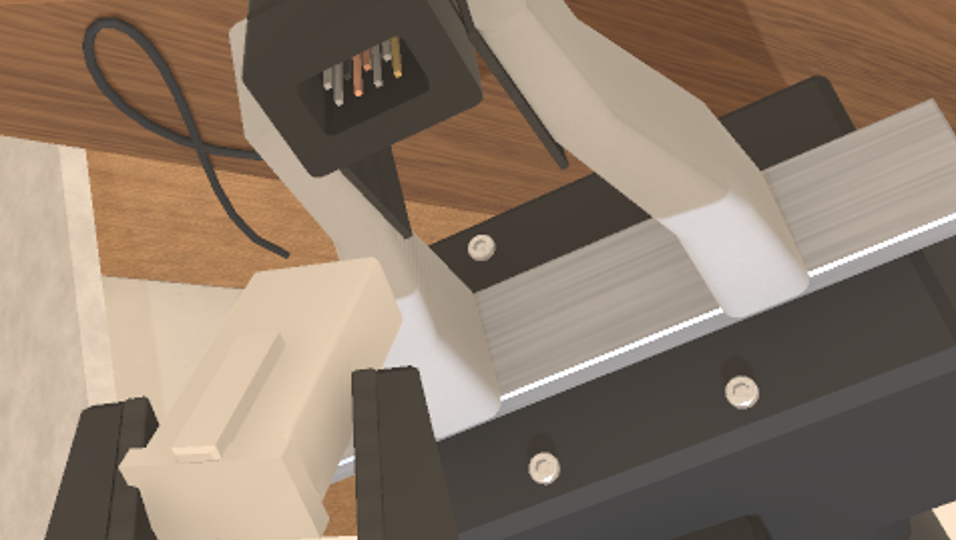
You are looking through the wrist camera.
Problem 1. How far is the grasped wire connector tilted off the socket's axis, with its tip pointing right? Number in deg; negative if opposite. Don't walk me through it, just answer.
19
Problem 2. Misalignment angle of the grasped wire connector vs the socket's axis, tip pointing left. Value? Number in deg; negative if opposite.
-19
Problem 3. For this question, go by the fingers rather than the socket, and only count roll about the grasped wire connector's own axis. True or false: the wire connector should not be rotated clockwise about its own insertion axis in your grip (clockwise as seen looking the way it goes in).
False
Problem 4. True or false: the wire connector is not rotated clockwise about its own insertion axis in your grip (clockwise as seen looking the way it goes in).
True
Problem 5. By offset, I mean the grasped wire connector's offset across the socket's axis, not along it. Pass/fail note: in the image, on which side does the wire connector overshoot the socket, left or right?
Left
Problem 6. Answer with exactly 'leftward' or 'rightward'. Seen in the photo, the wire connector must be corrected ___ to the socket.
rightward
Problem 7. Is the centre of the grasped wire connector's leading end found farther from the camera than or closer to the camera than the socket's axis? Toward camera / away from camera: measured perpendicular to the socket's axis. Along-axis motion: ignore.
Farther
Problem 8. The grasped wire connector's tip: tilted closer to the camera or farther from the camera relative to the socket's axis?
Farther
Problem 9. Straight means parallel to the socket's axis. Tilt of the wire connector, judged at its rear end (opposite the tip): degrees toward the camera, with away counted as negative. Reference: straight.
3°
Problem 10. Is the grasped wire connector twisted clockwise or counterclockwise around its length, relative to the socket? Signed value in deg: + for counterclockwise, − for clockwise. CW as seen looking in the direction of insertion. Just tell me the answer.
-7
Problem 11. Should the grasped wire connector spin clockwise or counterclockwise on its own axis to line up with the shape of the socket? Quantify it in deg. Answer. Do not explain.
Counterclockwise, 7 degrees
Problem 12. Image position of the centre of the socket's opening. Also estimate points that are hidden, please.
[363, 87]
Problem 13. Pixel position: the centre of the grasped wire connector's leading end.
[328, 296]
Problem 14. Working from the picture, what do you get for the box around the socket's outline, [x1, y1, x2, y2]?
[291, 33, 434, 138]
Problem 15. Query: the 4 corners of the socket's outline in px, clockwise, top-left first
[291, 86], [400, 33], [434, 88], [327, 138]
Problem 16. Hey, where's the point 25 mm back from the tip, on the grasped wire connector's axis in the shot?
[221, 495]
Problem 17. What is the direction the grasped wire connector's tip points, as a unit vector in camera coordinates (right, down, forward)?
[0.31, -0.49, 0.82]
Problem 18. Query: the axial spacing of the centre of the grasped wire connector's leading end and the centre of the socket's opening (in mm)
31.7 mm
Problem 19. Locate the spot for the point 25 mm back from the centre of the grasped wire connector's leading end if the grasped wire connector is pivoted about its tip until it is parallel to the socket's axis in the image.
[330, 516]
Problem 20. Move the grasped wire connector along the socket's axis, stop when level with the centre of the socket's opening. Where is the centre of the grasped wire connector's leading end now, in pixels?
[326, 105]
